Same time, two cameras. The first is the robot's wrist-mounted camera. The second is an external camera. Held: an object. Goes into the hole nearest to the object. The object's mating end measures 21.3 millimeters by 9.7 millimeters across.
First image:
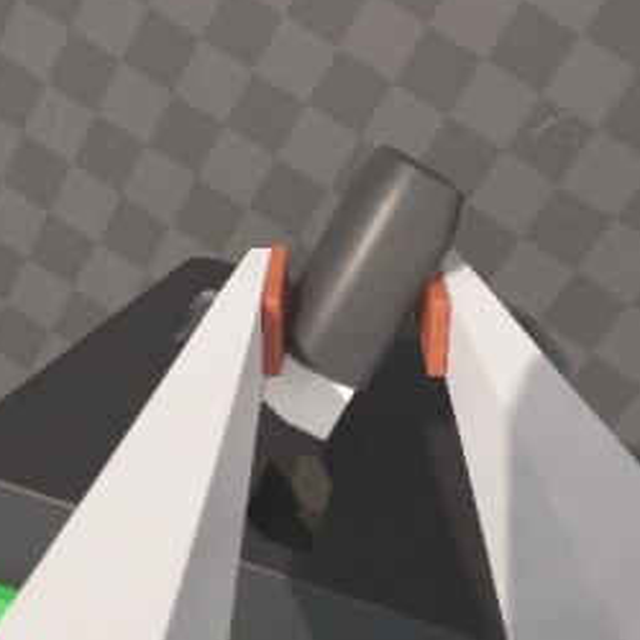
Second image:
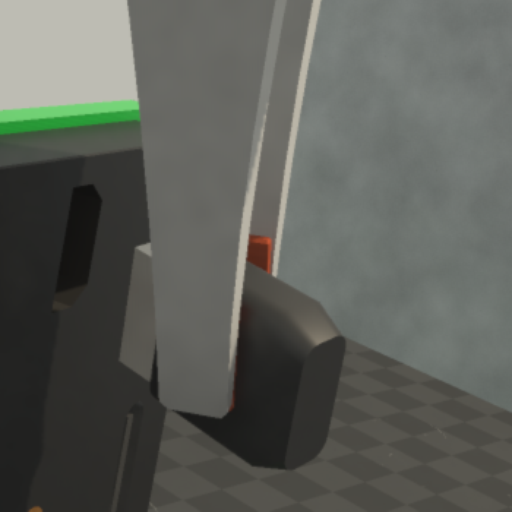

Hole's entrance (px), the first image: [290, 495]
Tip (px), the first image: [293, 392]
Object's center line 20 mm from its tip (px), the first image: [360, 274]
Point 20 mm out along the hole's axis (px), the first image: [323, 369]
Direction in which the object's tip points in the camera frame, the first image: [-0.48, 0.86, 0.18]
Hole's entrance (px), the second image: [78, 246]
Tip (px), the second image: [147, 296]
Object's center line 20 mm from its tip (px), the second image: [232, 351]
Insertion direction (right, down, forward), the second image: [-0.87, -0.22, 0.44]
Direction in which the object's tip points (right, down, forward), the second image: [-0.70, -0.33, 0.63]
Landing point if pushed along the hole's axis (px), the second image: [85, 275]
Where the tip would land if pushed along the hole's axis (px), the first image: [275, 465]

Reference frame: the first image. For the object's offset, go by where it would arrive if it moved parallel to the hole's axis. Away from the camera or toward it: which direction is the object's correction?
Toward the camera.

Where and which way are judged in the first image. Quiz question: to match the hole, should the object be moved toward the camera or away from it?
Toward it

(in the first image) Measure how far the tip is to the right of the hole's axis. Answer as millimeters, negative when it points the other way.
-3.2

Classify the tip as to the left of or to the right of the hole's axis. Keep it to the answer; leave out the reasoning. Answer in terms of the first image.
Left

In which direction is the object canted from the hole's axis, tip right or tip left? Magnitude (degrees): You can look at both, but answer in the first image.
Left, 15°

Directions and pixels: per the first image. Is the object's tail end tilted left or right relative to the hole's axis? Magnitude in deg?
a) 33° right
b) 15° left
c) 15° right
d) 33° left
c

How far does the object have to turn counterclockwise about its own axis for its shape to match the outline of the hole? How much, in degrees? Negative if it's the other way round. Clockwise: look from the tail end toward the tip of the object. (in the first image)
-11

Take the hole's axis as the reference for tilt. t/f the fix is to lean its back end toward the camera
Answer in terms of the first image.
true

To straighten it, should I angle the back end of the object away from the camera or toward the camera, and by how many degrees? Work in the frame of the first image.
Toward the camera, 5 degrees

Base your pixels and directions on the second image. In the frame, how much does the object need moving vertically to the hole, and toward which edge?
4.3 mm, toward the top edge
